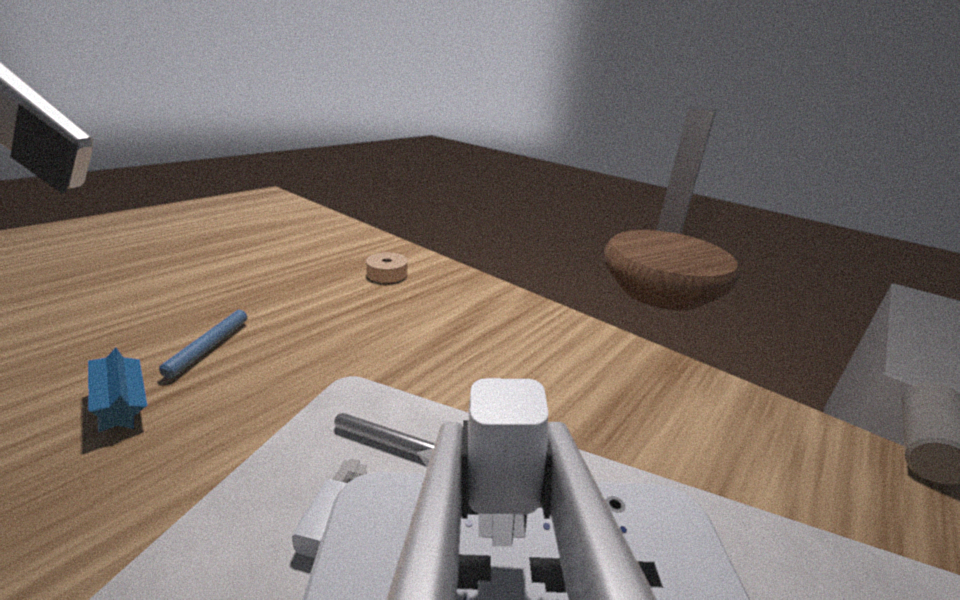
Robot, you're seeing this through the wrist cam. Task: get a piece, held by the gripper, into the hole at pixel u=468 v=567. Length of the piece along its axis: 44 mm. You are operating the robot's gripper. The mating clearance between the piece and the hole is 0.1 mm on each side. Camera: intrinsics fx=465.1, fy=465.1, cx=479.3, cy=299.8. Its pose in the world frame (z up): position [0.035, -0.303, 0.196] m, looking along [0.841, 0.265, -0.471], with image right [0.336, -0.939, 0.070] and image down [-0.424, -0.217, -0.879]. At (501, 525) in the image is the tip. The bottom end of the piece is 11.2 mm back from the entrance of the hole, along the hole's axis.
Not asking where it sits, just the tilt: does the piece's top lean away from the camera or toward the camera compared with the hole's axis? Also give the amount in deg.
Toward, 5 degrees
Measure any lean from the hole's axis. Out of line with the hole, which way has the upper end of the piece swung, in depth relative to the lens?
Toward the lens
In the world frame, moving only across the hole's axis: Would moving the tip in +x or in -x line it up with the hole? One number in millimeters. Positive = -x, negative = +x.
6.5
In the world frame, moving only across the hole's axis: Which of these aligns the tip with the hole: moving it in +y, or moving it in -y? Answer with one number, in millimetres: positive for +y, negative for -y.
5.8
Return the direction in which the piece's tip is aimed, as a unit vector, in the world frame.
[0.09, -0.03, -1.00]
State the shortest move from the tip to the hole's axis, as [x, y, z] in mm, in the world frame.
[-6.5, 5.8, 0.0]
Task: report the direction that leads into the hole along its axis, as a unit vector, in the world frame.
[0.00, 0.00, -1.00]
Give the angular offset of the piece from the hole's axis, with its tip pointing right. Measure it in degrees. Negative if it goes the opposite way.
3
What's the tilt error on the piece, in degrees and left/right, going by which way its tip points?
3° right
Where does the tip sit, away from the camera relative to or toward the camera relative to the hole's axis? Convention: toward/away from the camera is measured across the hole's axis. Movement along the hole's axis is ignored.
Away
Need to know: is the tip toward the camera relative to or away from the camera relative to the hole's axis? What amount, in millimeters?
Away, 5.0 mm
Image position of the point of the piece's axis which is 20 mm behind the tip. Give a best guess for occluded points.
(504, 475)
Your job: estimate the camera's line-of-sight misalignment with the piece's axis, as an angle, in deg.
32 degrees
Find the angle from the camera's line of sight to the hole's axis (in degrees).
32 degrees
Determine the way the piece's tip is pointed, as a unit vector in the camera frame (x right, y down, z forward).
[-0.01, 0.84, 0.53]
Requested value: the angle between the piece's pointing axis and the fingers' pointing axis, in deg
72 degrees
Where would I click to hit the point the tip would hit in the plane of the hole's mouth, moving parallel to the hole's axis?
(497, 553)
